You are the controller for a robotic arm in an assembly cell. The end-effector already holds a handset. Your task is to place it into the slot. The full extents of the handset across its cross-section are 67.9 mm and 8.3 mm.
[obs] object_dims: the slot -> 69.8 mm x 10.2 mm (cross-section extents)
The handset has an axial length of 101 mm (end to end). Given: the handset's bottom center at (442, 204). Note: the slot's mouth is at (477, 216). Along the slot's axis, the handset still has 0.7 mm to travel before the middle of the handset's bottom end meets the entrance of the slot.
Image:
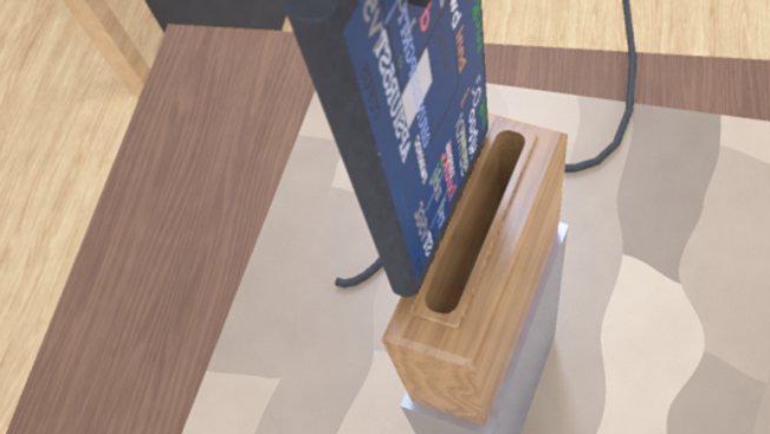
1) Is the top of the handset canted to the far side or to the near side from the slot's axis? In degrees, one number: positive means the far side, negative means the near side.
-1
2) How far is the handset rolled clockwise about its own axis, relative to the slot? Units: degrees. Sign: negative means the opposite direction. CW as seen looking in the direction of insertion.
0
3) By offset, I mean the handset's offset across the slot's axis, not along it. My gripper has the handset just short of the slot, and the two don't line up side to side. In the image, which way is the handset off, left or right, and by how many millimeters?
Left, 10.3 mm
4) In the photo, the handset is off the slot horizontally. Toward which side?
The left side
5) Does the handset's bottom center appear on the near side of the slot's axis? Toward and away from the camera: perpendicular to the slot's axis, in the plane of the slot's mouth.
no
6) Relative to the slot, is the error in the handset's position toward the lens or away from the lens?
Away from the lens
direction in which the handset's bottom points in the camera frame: [0.02, 0.37, 0.93]
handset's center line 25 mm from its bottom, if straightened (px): (432, 152)
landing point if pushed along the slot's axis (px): (442, 205)
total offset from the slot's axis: 11.9 mm
